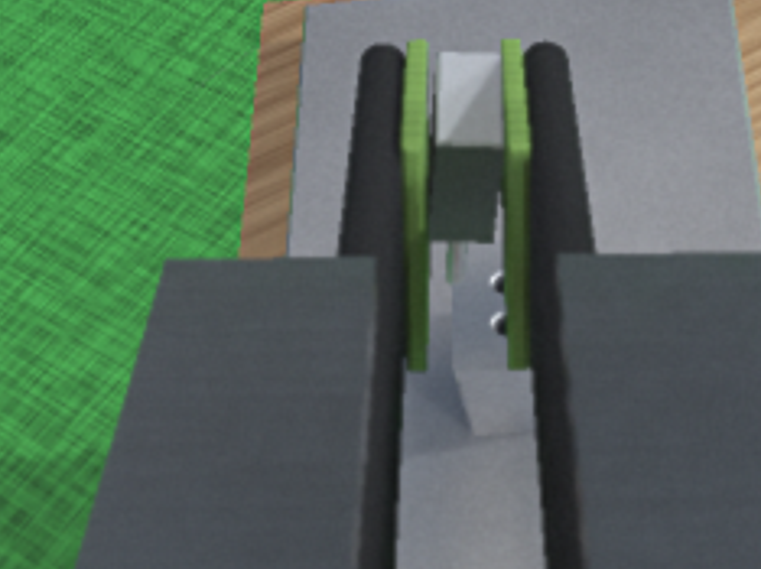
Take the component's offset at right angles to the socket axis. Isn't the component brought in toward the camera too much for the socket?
Yes

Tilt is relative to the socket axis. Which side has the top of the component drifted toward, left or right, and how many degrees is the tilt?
Right, 12°

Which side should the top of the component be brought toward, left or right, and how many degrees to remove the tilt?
Left, 12°

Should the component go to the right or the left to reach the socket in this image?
The right
